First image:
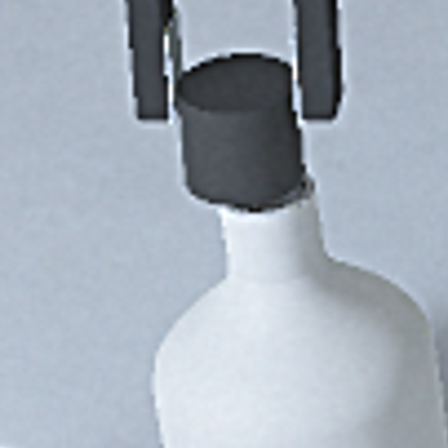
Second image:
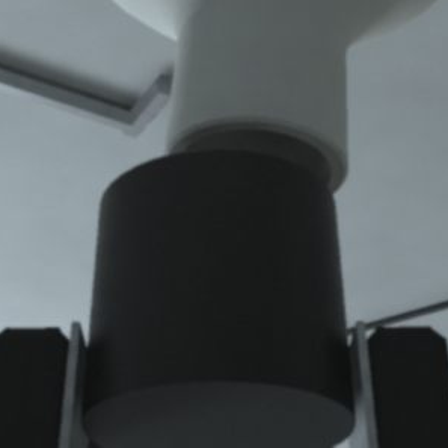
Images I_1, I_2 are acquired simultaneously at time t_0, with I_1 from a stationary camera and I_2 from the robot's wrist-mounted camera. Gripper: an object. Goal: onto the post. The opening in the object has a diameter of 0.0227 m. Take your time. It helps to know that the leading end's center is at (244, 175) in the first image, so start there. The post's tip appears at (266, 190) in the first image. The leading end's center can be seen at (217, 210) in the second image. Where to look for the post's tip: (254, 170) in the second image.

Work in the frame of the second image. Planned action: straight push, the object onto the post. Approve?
Not yet. Tilt the object's tail end 4 degrees to the left, pivoting on its leading end. Shift the object 4 mm to the right and 1 mm nearer to the camera. Then guide it straight on.
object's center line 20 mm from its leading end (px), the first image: (239, 99)
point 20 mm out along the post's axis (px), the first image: (253, 115)
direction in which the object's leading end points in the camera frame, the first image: [0.01, 0.92, 0.39]
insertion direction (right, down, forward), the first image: [0.09, 0.92, 0.39]
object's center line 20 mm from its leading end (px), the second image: (218, 385)
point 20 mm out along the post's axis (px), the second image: (245, 337)
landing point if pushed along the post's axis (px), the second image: (220, 173)
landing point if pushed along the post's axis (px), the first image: (248, 194)

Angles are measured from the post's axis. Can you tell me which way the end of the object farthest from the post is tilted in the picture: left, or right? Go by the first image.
Right

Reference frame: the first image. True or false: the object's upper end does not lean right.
false
